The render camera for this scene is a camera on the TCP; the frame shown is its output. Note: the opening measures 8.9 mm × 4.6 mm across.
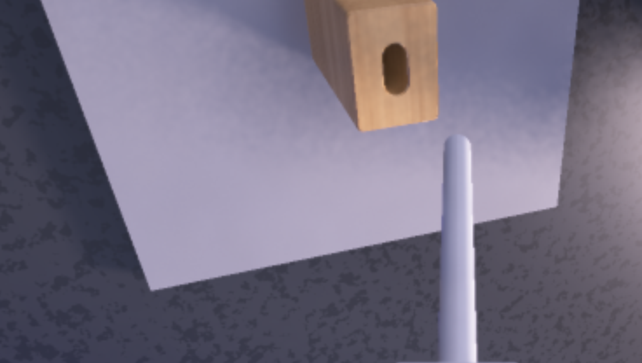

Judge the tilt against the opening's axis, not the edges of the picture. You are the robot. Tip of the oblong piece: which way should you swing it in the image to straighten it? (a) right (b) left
b

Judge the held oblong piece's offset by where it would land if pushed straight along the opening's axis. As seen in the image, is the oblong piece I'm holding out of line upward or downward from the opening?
downward

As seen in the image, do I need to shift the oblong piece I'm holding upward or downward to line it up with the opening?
upward

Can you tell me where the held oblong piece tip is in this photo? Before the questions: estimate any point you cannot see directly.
(457, 159)

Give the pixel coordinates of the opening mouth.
(395, 70)

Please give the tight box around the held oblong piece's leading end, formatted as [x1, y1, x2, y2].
[446, 136, 467, 181]

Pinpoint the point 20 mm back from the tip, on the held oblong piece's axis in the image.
(457, 231)

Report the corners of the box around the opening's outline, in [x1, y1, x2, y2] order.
[382, 43, 408, 95]

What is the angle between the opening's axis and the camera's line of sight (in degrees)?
26

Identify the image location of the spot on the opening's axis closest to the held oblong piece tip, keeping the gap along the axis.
(456, 143)

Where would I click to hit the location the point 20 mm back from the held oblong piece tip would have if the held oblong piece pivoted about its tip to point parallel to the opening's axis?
(509, 224)

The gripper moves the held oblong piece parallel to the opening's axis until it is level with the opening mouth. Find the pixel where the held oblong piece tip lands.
(397, 84)

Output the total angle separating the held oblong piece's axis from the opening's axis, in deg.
21
